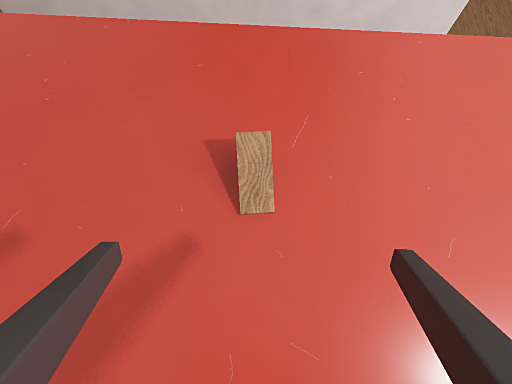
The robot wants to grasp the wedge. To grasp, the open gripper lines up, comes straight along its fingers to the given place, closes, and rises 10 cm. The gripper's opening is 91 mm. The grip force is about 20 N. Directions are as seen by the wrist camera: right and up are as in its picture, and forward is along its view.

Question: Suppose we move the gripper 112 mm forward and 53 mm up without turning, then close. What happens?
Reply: It's held firmly, and lifts cleanly.

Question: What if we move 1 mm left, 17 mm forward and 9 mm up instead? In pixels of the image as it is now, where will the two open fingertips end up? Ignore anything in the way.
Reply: [139, 218] and [370, 224]

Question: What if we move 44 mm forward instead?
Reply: [162, 232] and [350, 237]

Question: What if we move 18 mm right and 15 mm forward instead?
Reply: [186, 242] and [421, 248]

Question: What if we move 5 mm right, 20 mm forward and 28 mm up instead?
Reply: [154, 171] and [380, 177]

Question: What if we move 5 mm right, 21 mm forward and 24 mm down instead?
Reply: [157, 299] and [380, 305]

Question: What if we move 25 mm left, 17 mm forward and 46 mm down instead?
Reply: [77, 357] and [307, 363]
